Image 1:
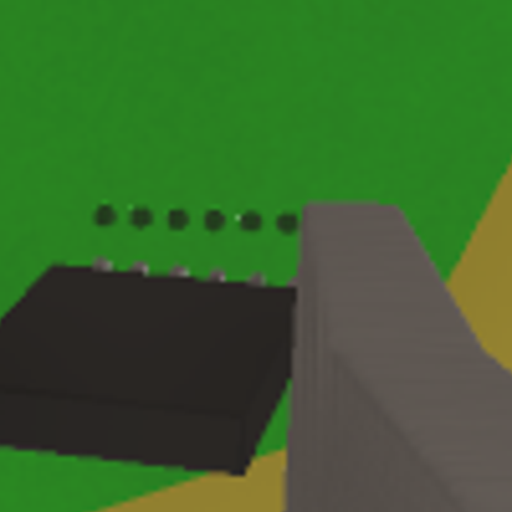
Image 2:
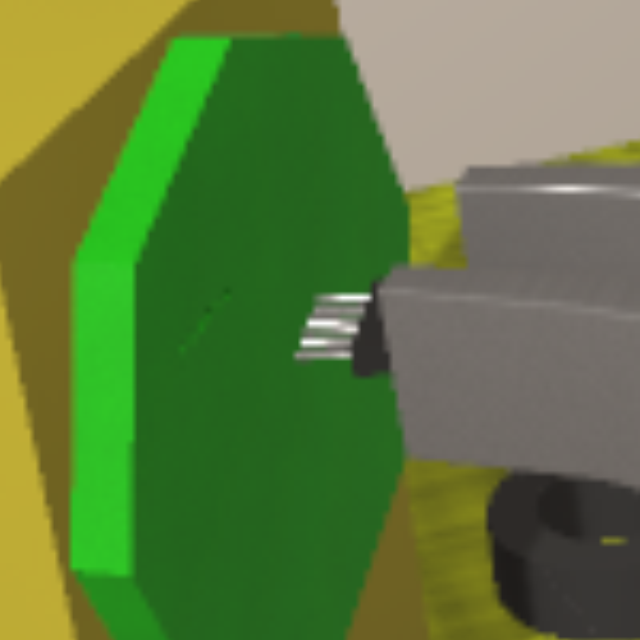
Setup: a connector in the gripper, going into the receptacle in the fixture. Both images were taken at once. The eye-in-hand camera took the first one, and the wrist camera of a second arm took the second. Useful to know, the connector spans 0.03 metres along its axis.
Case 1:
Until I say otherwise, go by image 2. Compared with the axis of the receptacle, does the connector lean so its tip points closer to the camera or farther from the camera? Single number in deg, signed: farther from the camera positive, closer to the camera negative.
-10

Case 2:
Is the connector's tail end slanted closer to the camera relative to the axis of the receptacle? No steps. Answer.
no

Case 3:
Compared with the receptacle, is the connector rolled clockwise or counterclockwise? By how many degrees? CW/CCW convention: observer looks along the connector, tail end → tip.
0°

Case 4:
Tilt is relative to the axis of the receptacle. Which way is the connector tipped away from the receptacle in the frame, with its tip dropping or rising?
dropping

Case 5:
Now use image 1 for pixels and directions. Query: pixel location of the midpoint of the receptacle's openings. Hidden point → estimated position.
[195, 219]

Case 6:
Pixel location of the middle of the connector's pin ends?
[198, 274]

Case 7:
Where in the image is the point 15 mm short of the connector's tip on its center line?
[150, 344]

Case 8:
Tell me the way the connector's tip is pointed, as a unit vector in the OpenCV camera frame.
[0.26, -0.27, 0.93]

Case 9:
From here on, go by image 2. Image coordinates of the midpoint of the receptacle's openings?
[204, 320]

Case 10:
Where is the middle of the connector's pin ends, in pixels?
[307, 327]

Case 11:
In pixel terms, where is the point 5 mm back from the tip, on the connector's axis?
[350, 326]

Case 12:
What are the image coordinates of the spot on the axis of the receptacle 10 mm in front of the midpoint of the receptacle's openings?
[284, 326]

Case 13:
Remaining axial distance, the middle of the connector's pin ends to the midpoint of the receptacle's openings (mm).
13 mm

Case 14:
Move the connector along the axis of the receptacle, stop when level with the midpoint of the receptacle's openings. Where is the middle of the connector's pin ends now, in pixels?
[204, 320]

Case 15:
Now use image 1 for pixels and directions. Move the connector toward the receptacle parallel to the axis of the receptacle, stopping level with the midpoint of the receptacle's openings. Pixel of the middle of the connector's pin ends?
[195, 219]

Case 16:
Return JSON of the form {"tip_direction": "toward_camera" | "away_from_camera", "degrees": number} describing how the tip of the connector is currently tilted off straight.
{"tip_direction": "away_from_camera", "degrees": 2}

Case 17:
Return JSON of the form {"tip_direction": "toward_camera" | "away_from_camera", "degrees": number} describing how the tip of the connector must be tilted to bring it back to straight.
{"tip_direction": "toward_camera", "degrees": 2}
